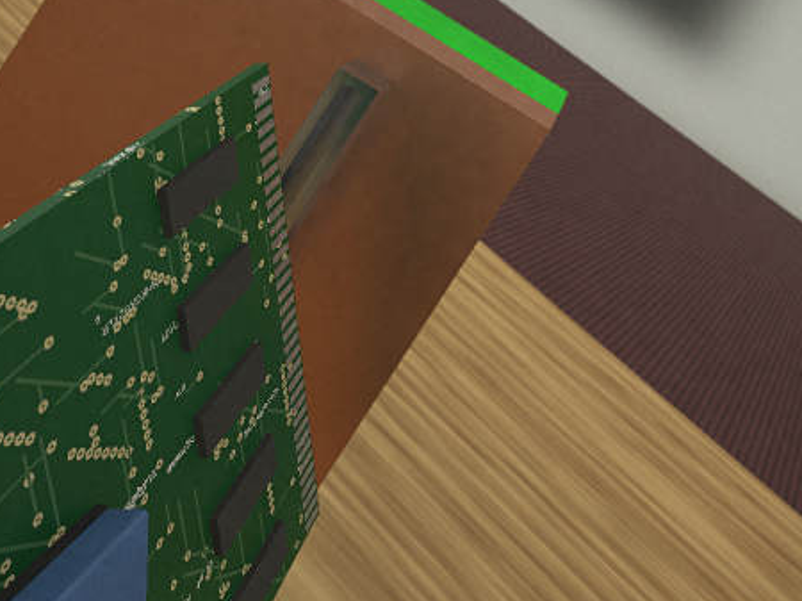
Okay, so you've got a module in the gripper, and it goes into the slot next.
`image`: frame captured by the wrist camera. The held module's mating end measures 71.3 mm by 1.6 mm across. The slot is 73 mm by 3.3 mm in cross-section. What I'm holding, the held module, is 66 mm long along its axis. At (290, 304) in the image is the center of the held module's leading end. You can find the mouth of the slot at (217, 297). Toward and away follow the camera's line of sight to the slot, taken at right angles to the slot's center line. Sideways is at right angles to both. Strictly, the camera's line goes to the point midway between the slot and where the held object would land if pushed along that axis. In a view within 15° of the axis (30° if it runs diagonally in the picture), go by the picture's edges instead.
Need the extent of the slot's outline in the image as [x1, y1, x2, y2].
[73, 82, 362, 510]

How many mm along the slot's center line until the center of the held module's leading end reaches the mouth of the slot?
7.3 mm

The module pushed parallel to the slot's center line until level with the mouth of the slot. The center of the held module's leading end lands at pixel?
(313, 280)

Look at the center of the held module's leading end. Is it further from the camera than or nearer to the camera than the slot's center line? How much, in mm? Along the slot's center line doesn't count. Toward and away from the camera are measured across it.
Nearer, 11.4 mm

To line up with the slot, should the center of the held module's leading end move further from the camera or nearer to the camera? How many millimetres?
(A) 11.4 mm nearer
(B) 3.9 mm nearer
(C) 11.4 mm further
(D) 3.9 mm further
C

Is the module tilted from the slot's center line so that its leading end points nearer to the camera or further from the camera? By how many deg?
Nearer, 12 degrees

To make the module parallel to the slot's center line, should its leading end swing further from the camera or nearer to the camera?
Further

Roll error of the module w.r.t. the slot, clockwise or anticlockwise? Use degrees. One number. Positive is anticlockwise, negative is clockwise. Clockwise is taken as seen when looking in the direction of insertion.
32

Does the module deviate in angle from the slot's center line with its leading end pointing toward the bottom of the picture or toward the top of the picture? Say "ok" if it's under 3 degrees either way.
Up

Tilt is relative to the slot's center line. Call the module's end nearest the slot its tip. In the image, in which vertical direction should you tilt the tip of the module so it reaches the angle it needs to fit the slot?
Down
